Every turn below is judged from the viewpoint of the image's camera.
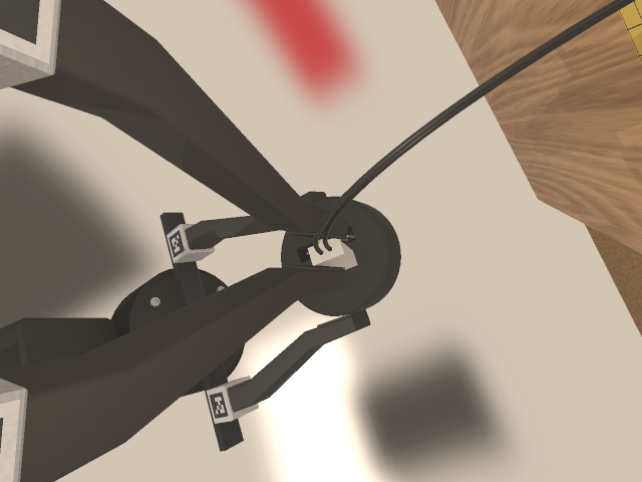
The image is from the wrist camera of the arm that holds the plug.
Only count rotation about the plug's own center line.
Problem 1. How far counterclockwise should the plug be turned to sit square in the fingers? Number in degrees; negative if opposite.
-25
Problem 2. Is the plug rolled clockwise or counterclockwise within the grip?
Counterclockwise
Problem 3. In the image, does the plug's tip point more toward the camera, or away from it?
Away
